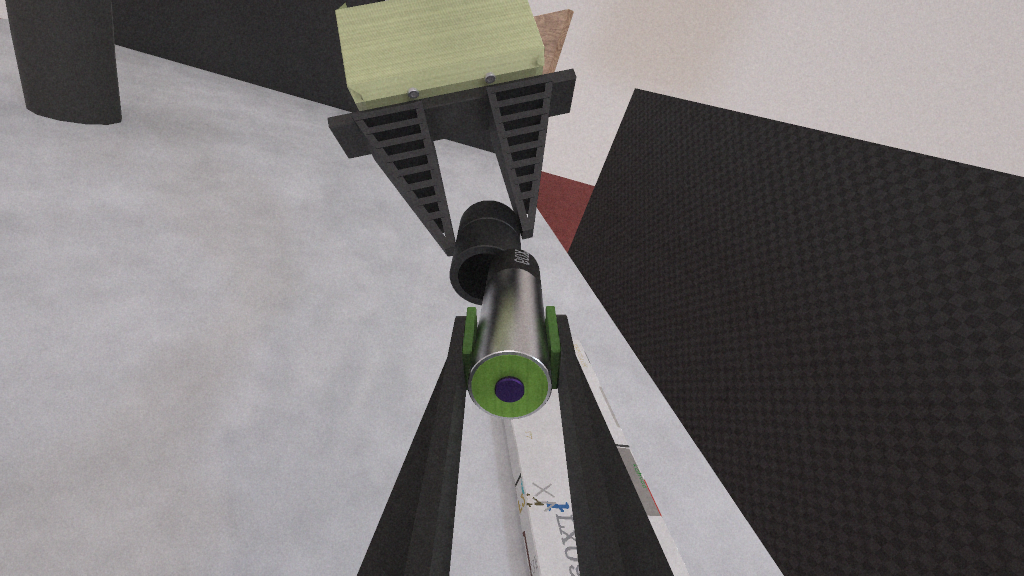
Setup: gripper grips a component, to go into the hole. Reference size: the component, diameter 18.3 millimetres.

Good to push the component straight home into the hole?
Not yet. Swing the component's back end 2° right and 11° to the far side, pivoting on its tip. Shift the component 10 mm left and 4 mm to the far side. Then slide it straight in.
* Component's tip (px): [514, 272]
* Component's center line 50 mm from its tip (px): [511, 349]
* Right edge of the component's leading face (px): [539, 273]
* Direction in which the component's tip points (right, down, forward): [0.02, -0.41, 0.91]
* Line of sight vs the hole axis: 34°
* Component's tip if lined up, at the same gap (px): [485, 281]
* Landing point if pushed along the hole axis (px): [514, 268]
